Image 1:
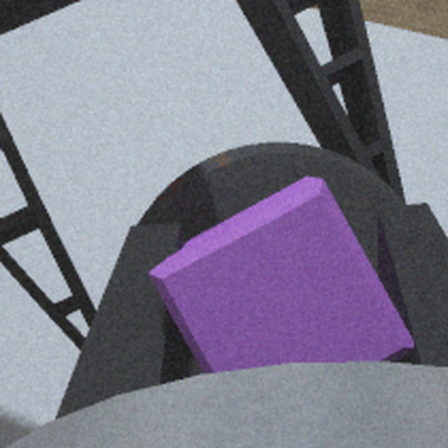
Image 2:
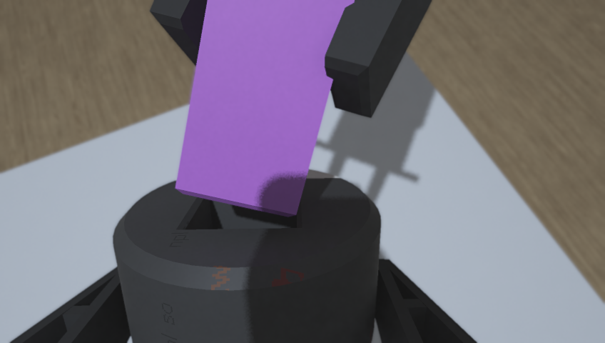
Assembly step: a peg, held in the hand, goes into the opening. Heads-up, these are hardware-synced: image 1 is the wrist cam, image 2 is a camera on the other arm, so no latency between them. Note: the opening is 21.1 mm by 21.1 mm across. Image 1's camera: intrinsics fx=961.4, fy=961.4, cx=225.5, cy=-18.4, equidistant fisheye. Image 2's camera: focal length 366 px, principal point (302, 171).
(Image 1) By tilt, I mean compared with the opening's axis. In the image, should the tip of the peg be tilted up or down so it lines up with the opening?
down
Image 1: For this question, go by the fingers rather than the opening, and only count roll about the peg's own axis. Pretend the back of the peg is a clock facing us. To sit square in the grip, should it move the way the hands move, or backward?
It should move the way the hands move, 24°.
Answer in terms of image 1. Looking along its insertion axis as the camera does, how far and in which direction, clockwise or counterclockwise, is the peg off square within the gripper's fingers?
It's 24° counterclockwise off square in the fingers.
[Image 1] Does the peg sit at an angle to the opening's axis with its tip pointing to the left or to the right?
right
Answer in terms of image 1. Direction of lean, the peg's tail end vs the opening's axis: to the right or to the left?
left
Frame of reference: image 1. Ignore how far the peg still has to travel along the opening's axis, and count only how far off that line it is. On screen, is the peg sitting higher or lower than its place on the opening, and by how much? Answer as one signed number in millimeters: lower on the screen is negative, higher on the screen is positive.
+4.8 mm
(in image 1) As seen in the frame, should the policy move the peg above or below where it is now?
Below
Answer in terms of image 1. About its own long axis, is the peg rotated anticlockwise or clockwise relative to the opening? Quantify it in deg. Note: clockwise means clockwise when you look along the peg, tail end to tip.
1 deg anticlockwise
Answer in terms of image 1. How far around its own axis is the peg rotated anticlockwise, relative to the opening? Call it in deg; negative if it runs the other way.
1
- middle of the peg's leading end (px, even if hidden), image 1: (280, 263)
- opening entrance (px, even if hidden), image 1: (289, 294)
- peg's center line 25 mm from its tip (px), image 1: (281, 281)
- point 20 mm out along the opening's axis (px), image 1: (320, 289)
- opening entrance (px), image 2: (246, 203)
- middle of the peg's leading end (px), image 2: (242, 188)
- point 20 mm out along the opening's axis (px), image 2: (241, 109)
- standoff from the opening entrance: 5.6 mm
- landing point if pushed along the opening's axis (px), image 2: (243, 214)
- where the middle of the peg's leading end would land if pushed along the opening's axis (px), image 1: (273, 265)
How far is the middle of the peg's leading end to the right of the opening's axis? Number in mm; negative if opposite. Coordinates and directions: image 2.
-0.8
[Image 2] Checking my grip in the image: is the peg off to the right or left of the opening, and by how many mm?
Left, 0.8 mm
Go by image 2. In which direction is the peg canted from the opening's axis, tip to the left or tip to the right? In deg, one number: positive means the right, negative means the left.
-15
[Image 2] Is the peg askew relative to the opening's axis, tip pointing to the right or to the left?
left
